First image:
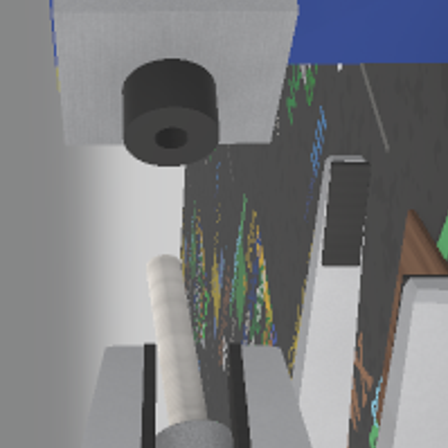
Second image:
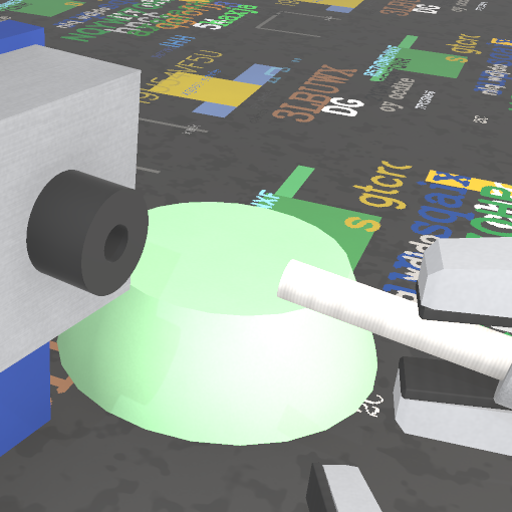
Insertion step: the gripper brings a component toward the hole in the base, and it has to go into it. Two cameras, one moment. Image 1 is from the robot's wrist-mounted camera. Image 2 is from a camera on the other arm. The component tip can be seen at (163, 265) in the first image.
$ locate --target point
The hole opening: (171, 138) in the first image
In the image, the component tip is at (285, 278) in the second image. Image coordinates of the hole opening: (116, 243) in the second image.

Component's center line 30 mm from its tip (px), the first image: (186, 407)
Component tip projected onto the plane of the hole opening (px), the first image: (156, 129)
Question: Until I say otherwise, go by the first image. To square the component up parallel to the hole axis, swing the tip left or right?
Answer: Right
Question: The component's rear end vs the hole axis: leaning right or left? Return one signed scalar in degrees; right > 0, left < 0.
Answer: 5.2
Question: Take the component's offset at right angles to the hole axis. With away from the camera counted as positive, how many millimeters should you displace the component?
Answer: 3.1 mm
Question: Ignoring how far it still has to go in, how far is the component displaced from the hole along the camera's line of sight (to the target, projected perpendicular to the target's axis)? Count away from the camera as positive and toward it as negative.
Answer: -3.1 mm
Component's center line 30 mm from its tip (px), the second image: (472, 346)
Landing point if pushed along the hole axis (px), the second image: (126, 221)
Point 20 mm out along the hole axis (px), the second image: (211, 278)
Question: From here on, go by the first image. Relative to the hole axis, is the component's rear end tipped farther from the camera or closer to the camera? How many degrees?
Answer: Closer, 7.1°
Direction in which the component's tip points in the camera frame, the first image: [-0.13, -0.78, 0.61]
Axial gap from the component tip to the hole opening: 31.9 mm
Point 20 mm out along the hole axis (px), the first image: (176, 220)
